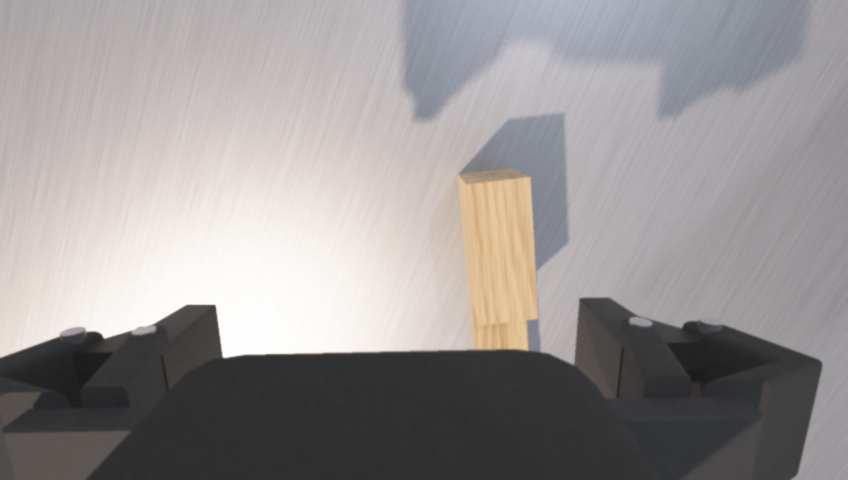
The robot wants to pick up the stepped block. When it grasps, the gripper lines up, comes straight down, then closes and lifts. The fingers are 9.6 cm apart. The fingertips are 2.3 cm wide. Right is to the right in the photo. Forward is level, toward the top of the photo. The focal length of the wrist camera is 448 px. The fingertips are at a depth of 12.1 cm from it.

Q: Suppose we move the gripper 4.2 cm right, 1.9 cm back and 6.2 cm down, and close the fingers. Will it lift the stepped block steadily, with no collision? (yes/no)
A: no
